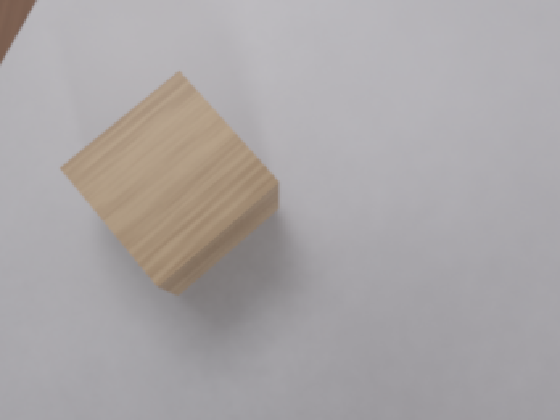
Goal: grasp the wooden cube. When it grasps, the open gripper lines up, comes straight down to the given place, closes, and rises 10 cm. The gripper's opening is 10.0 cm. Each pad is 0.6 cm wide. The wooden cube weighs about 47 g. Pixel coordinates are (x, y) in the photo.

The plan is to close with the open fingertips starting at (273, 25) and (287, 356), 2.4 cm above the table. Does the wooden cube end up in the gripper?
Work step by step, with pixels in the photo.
Way in: clear.
The fingers overlap it by 1.9 cm from their tips.
They meet a corner or a slope.
That's too steep for friction to hold.
Answer: No.
